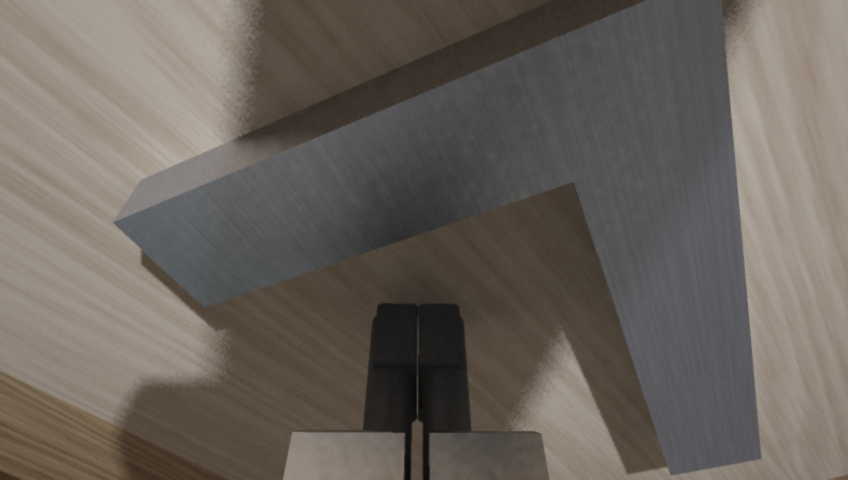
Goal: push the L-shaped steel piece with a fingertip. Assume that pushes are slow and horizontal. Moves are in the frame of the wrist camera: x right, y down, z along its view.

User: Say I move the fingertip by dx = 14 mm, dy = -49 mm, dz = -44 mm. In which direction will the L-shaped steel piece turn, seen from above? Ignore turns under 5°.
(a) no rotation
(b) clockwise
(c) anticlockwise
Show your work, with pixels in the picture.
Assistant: The push goes from (418, 335) to (505, 73).
In the picture, it goes mostly up.
The center of mass is at (571, 264). Projected to the push's height, it's at (574, 272).
The push's line passes left of the center of mass.
Pushing up, left of the center of mass, turns it clockwise.
Answer: b
